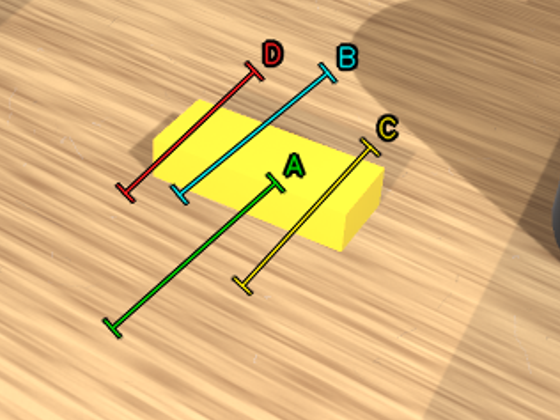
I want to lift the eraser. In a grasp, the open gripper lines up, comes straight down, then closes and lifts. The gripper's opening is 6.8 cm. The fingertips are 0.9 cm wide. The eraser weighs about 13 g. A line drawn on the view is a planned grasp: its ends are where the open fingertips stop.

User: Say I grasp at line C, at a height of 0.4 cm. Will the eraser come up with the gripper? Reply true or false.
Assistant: true
